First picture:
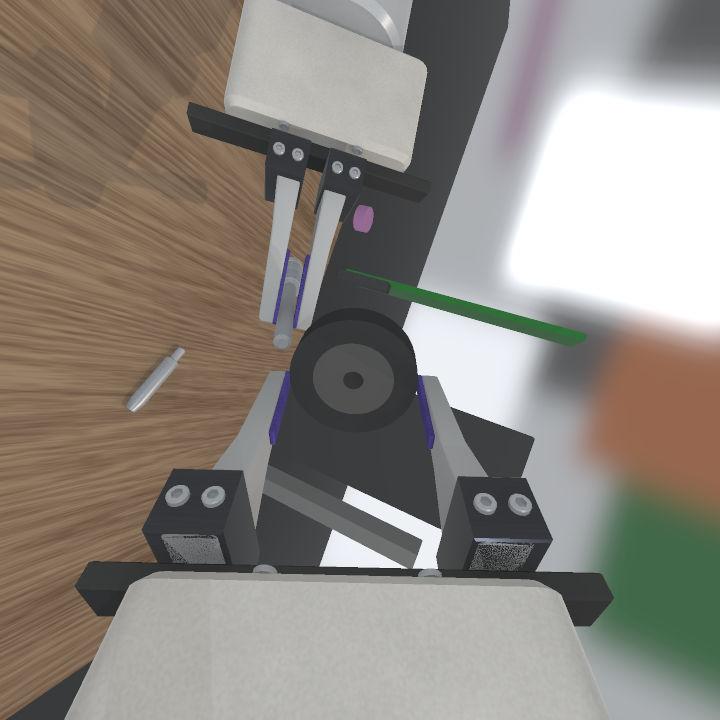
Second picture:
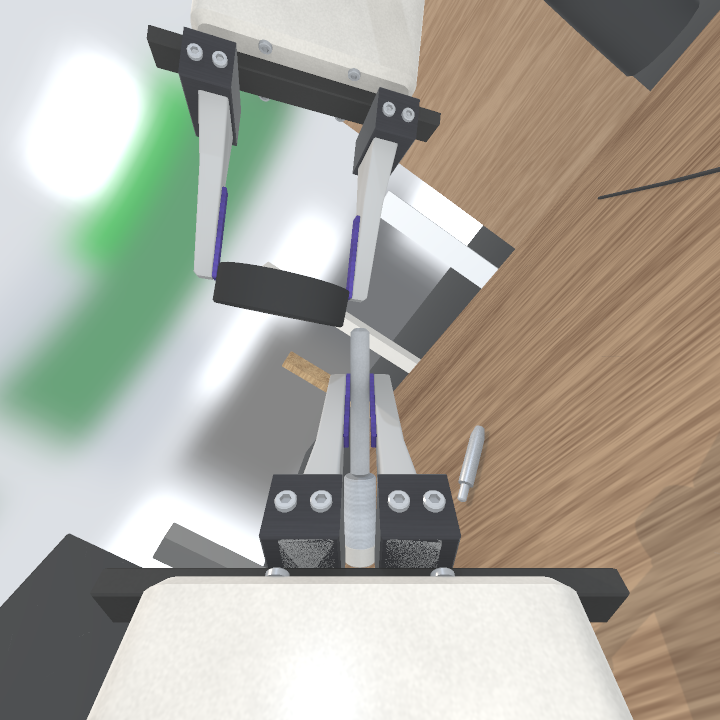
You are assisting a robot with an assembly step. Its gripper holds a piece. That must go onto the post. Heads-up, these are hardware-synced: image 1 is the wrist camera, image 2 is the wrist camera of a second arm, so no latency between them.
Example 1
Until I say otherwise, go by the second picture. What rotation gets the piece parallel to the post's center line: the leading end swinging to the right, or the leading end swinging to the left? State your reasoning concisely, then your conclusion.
Leading end at (279, 315)
10 mm back along its center line: (284, 291)
If it were straight, that would be at (280, 290)
The difference has a component of 4.6 px to the right
At about 2.51 px/mm, that's 4.6 / 2.51 = 1.8 mm
Its back end leans asin(1.8 / 10) = 10° that way, so its leading end points to the left
Final answer: right
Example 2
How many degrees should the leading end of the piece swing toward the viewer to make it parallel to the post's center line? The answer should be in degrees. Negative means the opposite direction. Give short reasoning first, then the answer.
Leading end at (279, 315)
10 mm back along its center line: (284, 291)
If it were straight, that would be at (280, 290)
The difference has a component of 0.5 px toward the viewer
At about 0.53 px/mm, that's 0.5 / 0.53 = 0.9 mm
Its back end leans asin(0.9 / 10) = 5° that way, so its leading end points away from the viewer
Final answer: +5
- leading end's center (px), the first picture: (355, 363)
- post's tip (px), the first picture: (282, 343)
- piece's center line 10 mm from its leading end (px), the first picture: (354, 374)
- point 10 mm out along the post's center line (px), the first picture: (280, 356)
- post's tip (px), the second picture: (359, 328)
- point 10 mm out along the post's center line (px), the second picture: (359, 304)
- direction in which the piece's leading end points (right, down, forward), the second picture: [-0.19, 0.98, 0.06]
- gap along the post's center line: 5.3 mm
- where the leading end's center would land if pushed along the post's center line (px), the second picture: (279, 328)
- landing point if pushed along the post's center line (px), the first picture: (354, 357)
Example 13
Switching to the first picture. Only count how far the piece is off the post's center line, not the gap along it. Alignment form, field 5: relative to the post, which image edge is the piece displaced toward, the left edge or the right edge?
Right edge
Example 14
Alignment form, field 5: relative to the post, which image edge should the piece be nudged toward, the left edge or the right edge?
Left edge
